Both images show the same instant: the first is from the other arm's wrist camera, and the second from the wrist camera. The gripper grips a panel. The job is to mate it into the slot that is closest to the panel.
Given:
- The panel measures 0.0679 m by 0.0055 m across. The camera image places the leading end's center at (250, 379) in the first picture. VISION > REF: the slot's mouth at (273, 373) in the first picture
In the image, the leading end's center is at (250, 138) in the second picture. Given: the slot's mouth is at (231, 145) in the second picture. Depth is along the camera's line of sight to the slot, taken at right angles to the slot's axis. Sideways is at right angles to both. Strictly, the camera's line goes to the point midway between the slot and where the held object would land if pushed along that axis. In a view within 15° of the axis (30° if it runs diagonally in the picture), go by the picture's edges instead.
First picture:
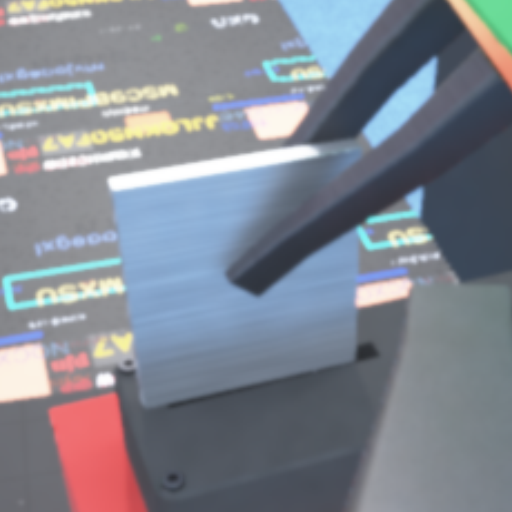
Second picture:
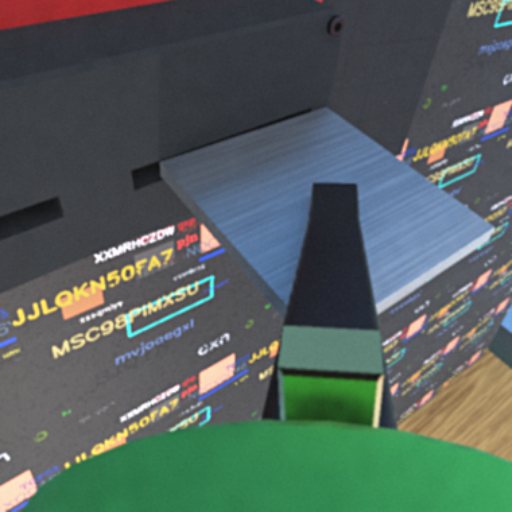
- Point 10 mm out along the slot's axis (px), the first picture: (273, 349)
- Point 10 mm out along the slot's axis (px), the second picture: (248, 159)
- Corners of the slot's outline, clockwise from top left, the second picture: (130, 170), (311, 107), (309, 125), (134, 190)
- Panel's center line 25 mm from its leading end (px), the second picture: (296, 178)
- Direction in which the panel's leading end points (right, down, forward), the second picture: [-0.61, -0.56, 0.56]
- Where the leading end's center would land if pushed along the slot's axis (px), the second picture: (250, 137)
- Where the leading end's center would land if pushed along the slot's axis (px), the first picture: (250, 380)
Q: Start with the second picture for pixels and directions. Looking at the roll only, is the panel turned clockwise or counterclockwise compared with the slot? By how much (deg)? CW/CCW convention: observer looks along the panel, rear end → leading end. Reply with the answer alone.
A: 1° clockwise
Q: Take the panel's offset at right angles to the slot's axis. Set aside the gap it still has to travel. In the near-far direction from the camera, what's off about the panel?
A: It's too far from the camera.
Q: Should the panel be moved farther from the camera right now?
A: No
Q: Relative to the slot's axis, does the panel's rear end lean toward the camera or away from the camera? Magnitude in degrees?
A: 3° away
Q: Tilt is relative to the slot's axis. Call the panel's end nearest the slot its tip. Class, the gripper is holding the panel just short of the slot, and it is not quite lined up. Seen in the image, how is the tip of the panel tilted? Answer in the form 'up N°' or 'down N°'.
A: up 2°
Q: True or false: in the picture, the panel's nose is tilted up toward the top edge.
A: True
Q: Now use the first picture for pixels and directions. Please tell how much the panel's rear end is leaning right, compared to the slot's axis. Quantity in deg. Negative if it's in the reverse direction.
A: -1
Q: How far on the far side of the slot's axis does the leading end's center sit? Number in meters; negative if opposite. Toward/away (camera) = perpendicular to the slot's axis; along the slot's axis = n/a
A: -0.0027
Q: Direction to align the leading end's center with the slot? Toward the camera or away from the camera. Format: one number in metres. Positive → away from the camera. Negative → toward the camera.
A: 0.0027
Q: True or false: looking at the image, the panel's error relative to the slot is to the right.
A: False
